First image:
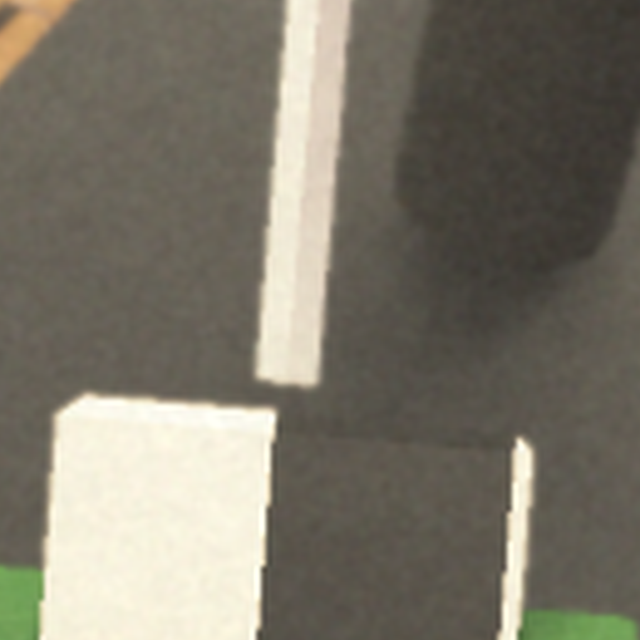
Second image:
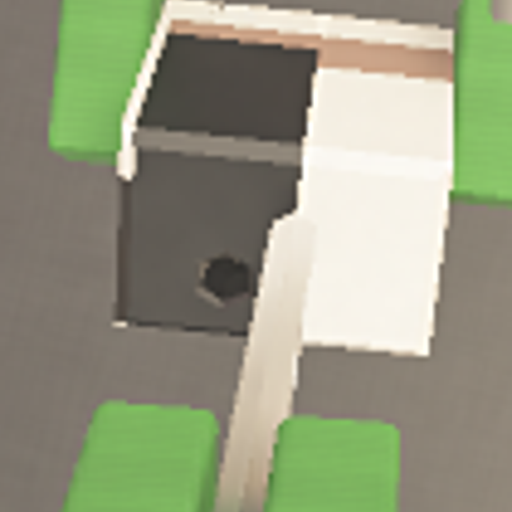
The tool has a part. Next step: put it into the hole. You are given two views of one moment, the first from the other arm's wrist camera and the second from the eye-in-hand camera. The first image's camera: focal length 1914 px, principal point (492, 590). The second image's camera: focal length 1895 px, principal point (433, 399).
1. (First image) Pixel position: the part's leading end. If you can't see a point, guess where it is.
(287, 382)

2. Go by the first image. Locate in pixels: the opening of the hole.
(379, 432)

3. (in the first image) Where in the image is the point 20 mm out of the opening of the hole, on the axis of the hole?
(399, 183)

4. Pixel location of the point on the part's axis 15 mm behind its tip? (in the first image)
(304, 184)

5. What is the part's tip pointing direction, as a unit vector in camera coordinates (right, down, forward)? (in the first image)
[-0.09, 0.99, 0.05]

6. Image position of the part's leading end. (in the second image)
(294, 234)

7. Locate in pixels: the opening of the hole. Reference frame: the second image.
(224, 280)

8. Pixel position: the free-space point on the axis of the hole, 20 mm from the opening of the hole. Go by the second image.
(203, 378)

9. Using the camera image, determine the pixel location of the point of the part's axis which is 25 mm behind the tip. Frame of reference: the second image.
(273, 350)

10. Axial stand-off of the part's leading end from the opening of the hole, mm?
3 mm

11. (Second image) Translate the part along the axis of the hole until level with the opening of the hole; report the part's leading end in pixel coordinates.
(296, 222)

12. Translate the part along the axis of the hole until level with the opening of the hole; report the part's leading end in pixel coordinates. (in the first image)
(284, 418)

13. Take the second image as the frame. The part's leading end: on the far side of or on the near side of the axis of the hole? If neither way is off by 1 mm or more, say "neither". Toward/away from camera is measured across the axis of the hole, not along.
near side

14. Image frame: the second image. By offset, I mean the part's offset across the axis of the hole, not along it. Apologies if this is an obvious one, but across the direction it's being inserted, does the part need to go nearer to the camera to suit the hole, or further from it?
further

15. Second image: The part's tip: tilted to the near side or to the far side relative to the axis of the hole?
far side

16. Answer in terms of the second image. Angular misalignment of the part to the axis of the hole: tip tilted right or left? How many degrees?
0.7 degrees right

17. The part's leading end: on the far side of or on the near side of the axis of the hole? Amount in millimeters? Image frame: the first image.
7 mm to the near side

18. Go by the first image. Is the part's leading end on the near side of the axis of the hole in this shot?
yes

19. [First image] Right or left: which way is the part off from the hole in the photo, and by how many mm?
Left, 7 mm

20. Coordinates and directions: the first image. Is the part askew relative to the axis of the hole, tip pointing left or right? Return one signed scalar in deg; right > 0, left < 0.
-0.4
